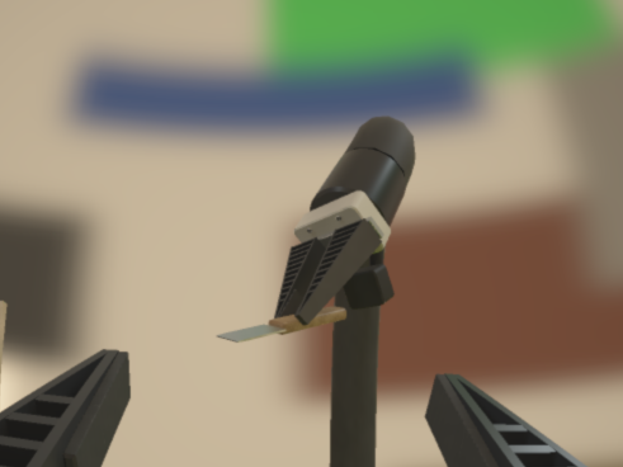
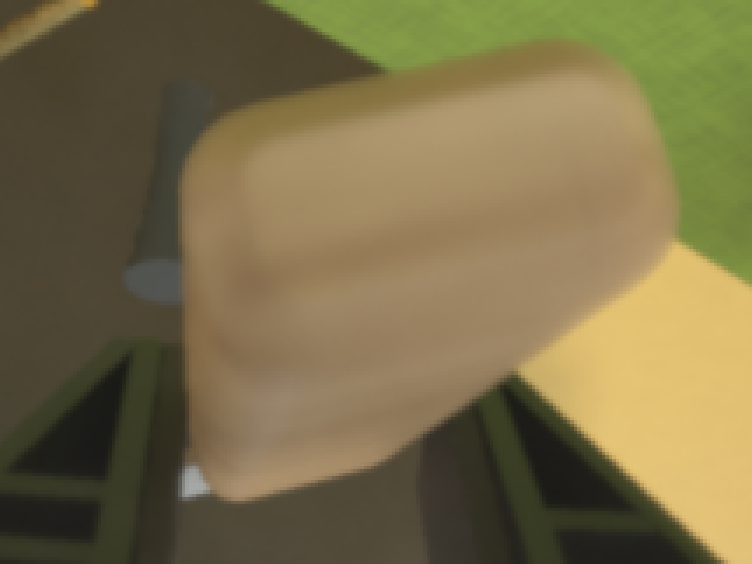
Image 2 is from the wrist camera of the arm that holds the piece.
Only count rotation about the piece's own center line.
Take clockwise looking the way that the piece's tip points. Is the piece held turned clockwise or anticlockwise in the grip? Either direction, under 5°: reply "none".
Anticlockwise

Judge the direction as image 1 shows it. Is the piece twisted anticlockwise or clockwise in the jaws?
Clockwise

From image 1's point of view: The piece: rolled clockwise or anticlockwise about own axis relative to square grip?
Clockwise
